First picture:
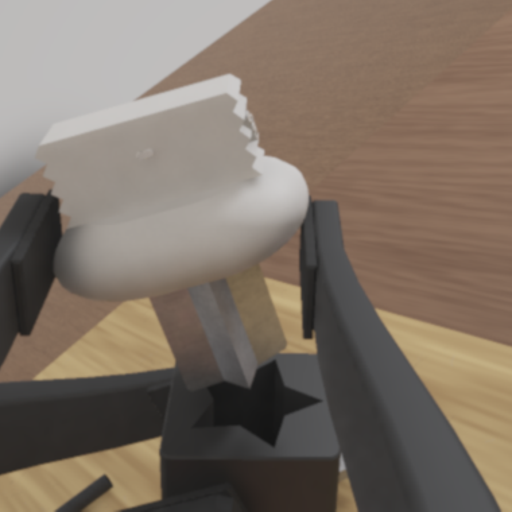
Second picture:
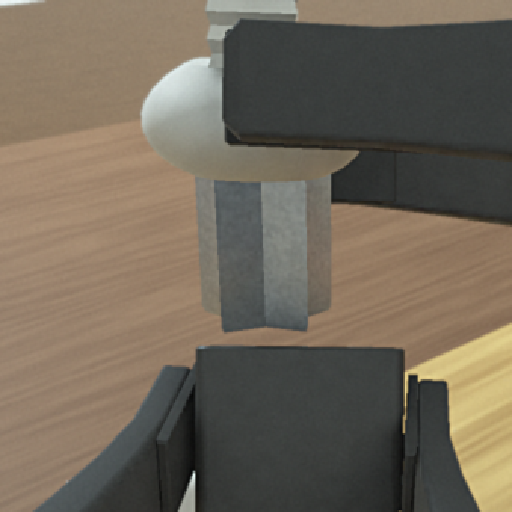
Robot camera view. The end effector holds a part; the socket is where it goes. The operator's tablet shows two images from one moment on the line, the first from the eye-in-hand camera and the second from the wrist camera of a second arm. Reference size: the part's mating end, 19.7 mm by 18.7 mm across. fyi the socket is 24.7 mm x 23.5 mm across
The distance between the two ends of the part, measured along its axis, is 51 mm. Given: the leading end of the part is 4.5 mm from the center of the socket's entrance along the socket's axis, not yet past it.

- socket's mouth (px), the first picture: (253, 400)
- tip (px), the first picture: (235, 361)
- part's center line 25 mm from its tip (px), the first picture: (190, 247)
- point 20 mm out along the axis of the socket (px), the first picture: (254, 308)
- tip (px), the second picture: (267, 316)
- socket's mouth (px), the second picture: (303, 346)
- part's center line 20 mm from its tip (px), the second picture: (262, 183)
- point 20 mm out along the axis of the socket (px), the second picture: (304, 218)
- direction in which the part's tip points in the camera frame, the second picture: [-0.03, 0.94, 0.33]
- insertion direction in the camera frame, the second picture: [-0.01, 1.00, 0.02]
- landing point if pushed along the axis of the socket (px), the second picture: (266, 346)
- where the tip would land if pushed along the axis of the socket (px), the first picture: (235, 381)
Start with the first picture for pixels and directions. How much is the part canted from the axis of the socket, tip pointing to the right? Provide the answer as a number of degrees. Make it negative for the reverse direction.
18
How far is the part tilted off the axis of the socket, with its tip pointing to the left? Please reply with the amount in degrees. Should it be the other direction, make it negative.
-18
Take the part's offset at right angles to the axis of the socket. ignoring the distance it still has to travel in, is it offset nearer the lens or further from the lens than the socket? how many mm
further from the lens, 6 mm
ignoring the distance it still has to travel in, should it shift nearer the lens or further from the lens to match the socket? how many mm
nearer the lens, 6 mm
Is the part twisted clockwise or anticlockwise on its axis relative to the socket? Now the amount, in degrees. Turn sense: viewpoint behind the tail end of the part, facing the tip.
1 deg anticlockwise
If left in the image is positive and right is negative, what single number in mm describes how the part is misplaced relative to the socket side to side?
+3 mm
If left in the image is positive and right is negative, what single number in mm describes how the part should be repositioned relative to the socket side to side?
-3 mm
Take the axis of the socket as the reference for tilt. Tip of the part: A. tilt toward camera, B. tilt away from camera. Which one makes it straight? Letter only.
B
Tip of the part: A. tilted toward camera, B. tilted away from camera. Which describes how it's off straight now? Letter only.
A
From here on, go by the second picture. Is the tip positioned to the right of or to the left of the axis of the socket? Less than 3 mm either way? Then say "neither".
left
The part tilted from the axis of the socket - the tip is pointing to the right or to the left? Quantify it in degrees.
2 deg right
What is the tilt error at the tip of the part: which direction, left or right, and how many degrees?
Right, 2°
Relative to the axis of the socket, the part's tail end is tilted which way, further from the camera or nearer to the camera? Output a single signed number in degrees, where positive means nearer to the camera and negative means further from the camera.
18
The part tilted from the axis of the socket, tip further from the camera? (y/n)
yes
